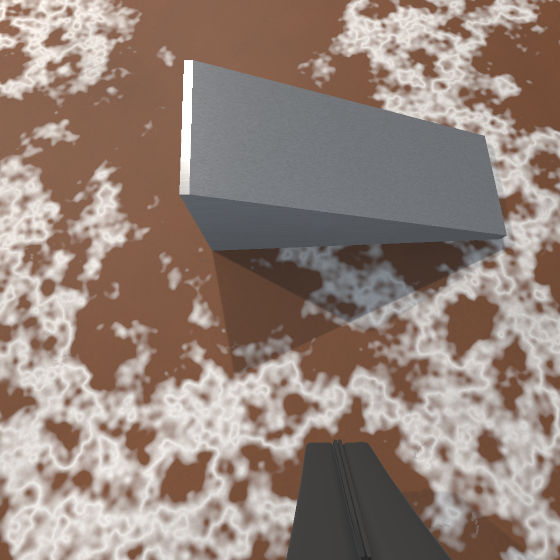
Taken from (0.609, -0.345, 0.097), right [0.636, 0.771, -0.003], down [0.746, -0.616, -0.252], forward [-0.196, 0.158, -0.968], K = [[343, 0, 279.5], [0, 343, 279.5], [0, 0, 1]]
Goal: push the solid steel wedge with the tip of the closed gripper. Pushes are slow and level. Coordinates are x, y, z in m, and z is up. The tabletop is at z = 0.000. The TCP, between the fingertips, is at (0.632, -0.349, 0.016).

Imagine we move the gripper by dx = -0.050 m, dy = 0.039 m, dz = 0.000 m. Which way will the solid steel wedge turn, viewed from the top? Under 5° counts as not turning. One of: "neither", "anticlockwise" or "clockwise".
neither

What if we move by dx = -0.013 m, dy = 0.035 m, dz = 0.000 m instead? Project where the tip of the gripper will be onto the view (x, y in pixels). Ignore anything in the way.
(409, 313)

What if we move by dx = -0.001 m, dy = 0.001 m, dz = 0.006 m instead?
(343, 466)

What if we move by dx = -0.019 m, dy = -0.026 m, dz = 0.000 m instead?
(186, 471)

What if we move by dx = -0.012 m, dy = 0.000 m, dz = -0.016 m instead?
(296, 409)
